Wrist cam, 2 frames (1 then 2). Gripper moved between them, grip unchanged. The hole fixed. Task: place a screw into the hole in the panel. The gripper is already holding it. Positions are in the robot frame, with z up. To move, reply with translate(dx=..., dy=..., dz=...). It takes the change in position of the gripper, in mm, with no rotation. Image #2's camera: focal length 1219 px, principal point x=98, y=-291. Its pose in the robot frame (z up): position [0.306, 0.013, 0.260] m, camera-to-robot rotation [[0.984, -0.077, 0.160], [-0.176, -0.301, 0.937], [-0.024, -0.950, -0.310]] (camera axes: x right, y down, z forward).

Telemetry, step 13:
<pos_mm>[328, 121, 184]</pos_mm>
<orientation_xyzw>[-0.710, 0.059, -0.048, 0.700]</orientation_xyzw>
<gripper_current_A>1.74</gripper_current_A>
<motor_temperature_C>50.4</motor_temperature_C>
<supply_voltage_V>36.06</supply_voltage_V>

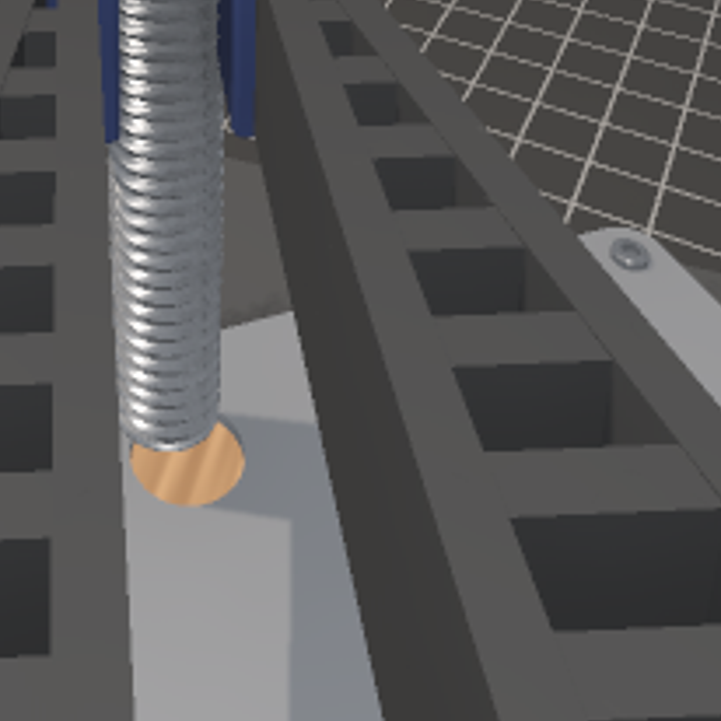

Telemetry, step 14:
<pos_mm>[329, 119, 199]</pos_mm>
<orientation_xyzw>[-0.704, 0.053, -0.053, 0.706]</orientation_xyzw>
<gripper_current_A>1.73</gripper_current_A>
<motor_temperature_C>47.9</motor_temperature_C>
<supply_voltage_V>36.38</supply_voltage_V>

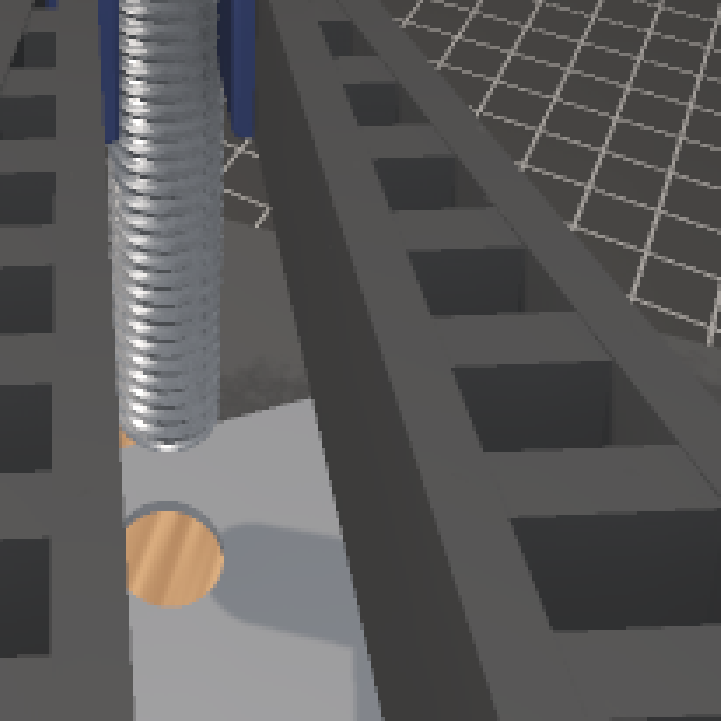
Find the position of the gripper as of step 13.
[328, 121, 184]
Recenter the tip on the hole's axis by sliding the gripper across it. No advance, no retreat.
translate(dx=0, dy=0, dz=0)
